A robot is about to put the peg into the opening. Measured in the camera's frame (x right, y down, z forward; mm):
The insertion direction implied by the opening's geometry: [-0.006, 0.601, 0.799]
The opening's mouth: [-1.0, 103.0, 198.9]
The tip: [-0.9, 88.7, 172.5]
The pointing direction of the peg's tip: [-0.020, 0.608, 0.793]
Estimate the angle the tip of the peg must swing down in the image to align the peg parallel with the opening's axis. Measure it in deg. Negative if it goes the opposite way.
-1
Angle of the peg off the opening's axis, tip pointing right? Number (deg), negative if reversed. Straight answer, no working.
-1
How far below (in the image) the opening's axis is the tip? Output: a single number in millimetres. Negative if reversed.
4.5
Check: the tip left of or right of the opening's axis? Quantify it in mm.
0.1 mm left
